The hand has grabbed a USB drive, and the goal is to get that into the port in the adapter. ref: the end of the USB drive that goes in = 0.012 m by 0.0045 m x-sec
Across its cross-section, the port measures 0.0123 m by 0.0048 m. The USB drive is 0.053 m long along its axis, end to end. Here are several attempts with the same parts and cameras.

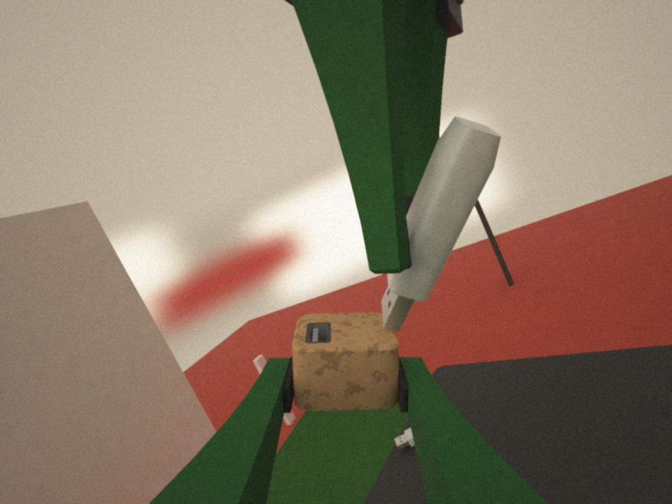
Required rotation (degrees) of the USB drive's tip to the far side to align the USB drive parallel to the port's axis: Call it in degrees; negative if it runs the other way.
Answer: -20
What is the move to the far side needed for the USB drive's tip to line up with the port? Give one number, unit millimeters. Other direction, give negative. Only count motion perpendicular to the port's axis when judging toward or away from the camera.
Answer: -5.3
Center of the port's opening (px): (318, 332)

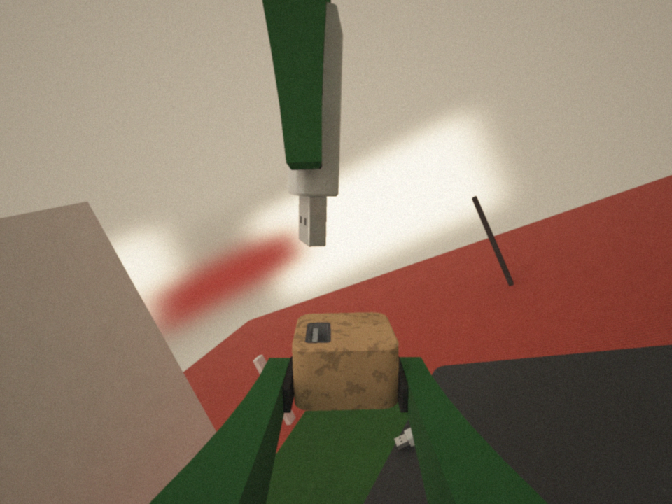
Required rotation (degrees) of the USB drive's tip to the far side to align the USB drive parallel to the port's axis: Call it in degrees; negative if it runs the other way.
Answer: 0
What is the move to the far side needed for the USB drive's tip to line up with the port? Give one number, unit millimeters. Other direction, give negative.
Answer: +1.0
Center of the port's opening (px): (318, 332)

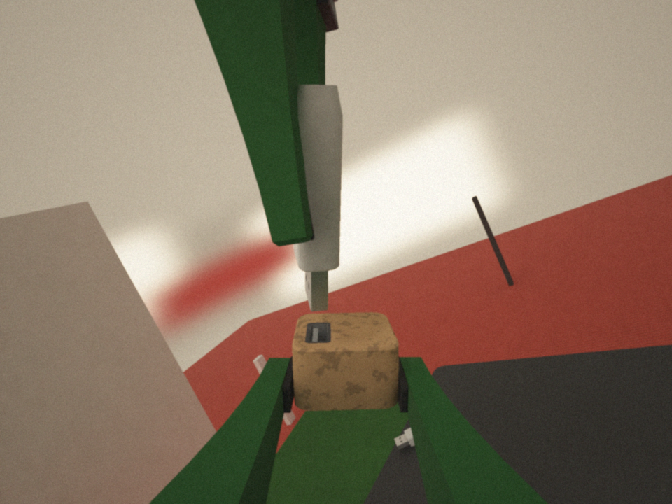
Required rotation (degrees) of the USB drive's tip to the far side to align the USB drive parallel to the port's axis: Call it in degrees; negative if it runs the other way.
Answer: -13
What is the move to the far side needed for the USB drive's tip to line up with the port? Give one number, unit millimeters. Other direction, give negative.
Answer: -2.7
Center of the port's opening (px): (318, 332)

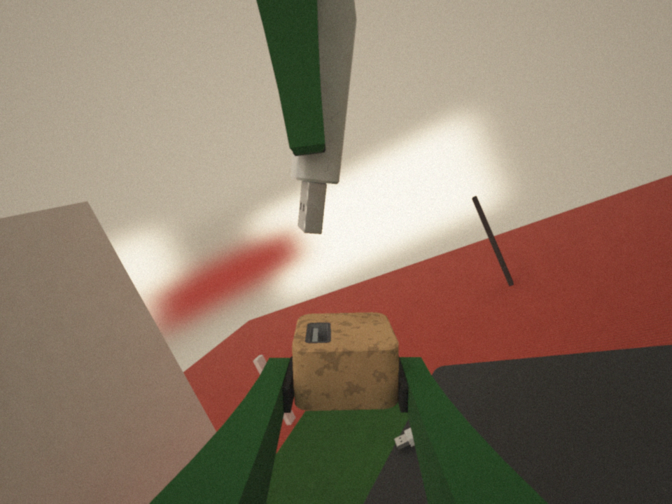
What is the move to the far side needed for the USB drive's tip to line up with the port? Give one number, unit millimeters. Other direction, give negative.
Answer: +1.9
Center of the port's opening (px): (318, 332)

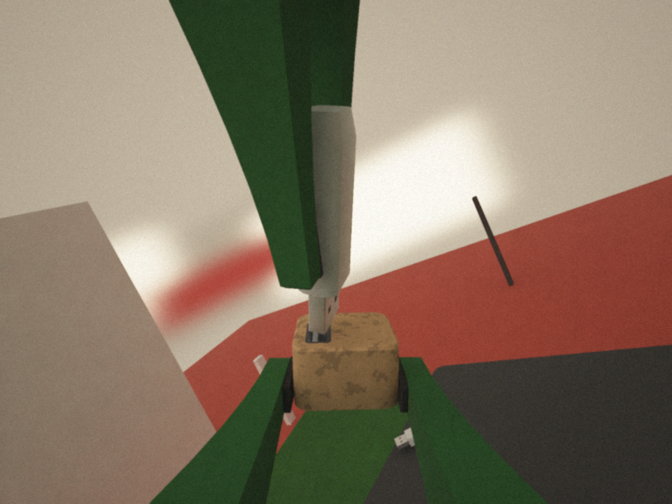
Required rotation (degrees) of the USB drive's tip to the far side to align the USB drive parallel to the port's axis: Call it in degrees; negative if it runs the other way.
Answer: -16
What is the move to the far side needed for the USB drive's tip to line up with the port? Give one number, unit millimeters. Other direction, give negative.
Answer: -0.5
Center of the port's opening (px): (318, 332)

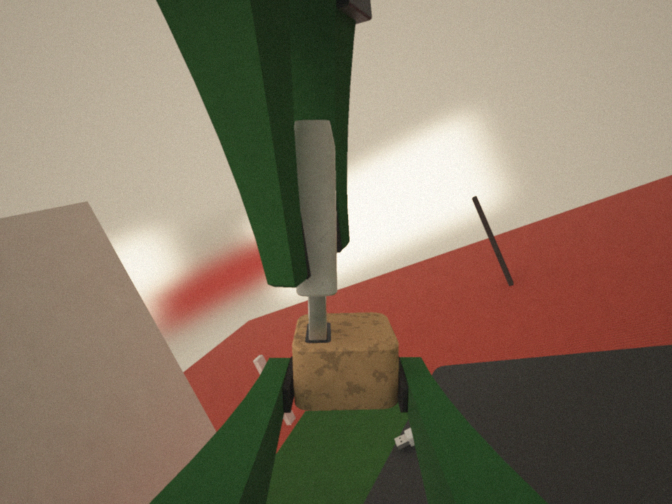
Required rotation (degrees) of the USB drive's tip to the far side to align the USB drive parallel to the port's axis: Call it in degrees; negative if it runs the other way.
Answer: 0
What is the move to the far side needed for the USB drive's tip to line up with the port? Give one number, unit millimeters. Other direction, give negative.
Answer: 0.0
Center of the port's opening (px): (318, 332)

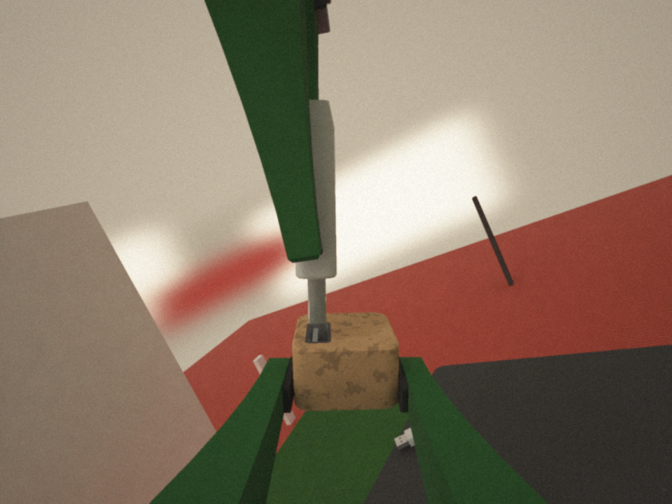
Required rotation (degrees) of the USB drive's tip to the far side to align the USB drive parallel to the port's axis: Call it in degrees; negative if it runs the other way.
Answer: 0
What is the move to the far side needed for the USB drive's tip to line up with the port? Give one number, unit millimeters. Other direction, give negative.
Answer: 0.0
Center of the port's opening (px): (318, 332)

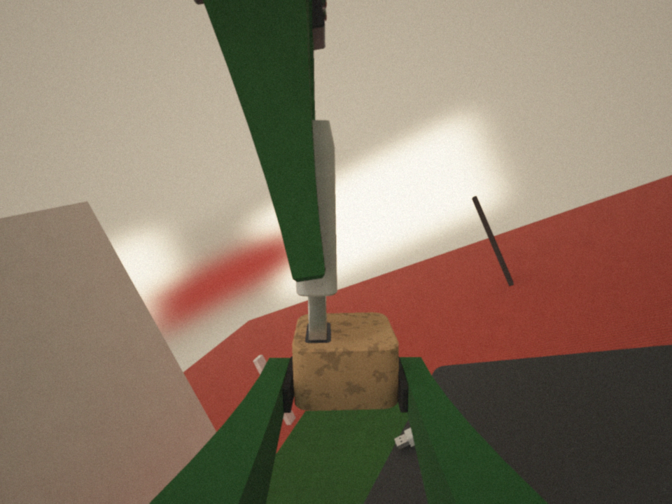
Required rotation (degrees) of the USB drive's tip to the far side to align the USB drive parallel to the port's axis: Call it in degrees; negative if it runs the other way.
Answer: 0
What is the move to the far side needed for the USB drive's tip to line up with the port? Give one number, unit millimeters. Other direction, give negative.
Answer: 0.0
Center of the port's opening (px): (318, 332)
